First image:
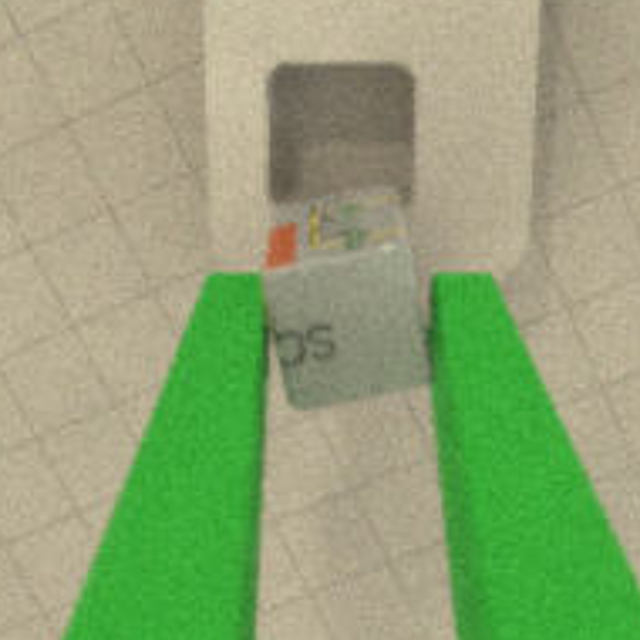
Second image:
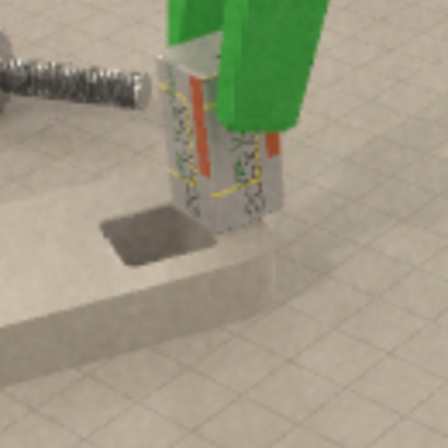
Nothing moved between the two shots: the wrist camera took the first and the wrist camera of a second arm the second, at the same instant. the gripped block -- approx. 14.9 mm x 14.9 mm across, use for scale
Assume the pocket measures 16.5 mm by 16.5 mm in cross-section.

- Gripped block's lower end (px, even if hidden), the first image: (344, 256)
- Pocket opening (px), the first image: (341, 139)
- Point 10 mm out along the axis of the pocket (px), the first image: (336, 156)
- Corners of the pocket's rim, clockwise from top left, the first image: (267, 65), (415, 66), (412, 211), (269, 209)
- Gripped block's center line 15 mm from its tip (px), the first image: (346, 291)
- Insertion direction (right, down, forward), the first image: [0.06, -0.33, 0.94]
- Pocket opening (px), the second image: (157, 232)
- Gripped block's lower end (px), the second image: (228, 207)
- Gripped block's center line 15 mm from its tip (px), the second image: (221, 128)
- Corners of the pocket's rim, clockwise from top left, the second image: (96, 221), (184, 199), (220, 243), (128, 267)
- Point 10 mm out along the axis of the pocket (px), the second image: (153, 181)
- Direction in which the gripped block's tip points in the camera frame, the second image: [0.08, 0.86, 0.50]
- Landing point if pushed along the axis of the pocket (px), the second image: (228, 212)
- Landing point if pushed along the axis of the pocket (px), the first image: (344, 254)

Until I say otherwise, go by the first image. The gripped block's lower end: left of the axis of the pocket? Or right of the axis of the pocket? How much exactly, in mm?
0.5 mm right

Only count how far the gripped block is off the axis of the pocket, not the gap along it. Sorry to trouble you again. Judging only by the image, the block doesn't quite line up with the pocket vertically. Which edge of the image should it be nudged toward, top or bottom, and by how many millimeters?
Top, 13.5 mm

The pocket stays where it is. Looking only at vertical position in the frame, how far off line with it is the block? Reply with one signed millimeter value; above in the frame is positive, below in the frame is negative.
-13.5 mm

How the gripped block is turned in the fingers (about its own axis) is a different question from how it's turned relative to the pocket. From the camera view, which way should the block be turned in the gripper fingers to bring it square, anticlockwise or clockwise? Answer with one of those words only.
clockwise

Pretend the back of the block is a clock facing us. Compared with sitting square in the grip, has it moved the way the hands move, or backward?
It has moved backward, 12°.

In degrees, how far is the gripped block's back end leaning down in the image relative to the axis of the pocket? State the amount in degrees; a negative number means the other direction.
-1

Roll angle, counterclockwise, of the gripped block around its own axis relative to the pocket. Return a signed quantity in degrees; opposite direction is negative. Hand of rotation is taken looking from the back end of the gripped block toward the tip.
12

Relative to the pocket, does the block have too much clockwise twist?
No.
